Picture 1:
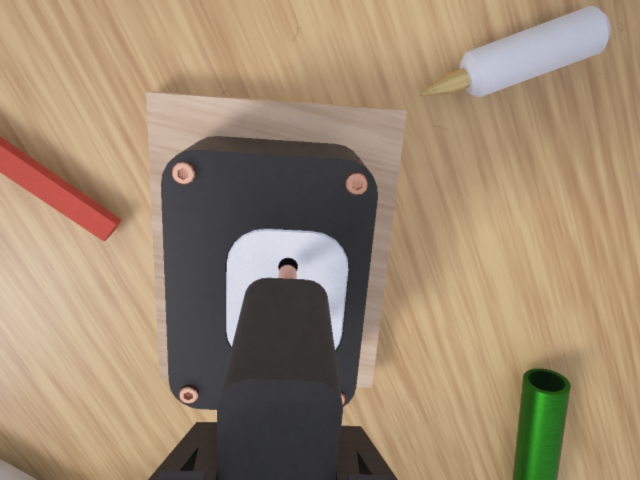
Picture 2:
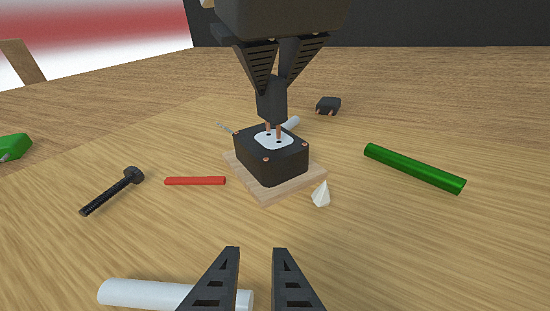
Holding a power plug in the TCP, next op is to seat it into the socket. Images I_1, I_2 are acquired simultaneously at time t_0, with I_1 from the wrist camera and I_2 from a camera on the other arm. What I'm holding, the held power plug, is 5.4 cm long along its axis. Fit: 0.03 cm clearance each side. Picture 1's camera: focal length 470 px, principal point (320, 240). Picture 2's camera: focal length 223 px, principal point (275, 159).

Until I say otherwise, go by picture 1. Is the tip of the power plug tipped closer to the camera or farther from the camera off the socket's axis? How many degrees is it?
0 degrees
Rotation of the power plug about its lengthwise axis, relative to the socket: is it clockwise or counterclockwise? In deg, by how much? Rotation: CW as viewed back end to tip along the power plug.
0 degrees
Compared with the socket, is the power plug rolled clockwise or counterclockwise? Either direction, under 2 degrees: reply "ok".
ok
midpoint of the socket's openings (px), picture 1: (286, 301)
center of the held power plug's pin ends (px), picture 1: (285, 308)
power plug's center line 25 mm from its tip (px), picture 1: (282, 366)
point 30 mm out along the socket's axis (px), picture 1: (282, 370)
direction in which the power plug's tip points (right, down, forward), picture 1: [-0.04, -0.33, 0.94]
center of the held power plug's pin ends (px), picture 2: (273, 134)
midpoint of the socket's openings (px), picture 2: (273, 138)
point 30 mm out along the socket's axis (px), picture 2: (271, 108)
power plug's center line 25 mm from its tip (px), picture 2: (271, 109)
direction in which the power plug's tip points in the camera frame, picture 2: [0.06, 0.83, 0.56]
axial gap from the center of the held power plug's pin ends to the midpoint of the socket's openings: 3.8 mm
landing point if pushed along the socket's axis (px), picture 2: (273, 138)
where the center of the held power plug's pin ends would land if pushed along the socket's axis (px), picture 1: (286, 301)
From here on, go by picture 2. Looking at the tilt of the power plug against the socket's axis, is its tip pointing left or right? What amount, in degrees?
0 degrees
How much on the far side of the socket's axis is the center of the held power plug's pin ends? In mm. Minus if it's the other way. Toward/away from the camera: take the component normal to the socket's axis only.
0.0
